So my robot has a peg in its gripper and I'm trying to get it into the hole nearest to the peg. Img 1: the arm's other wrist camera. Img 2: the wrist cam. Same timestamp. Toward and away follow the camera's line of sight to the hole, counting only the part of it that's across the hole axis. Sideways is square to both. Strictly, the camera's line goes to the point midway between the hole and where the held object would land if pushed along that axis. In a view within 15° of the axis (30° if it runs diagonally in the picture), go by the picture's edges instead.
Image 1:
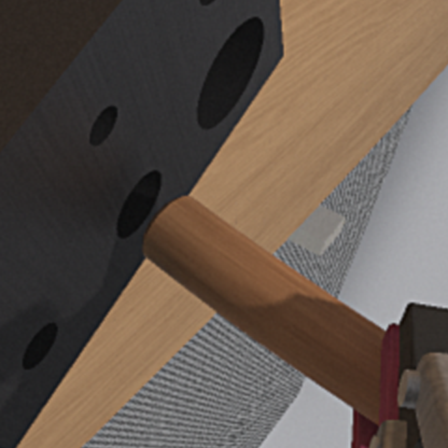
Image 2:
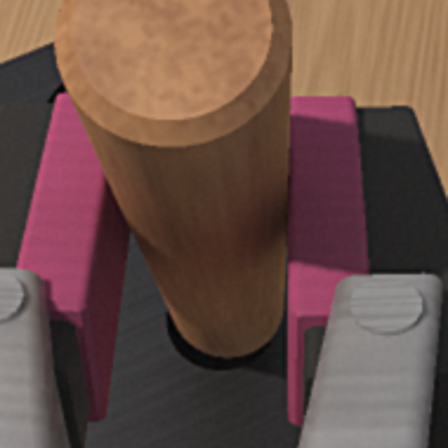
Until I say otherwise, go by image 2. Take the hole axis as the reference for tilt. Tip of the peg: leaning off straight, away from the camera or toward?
Away

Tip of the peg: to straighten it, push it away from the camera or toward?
Toward

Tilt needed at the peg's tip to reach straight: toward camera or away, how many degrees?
Toward, 9.2°

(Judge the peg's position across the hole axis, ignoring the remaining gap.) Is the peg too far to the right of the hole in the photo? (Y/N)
Y
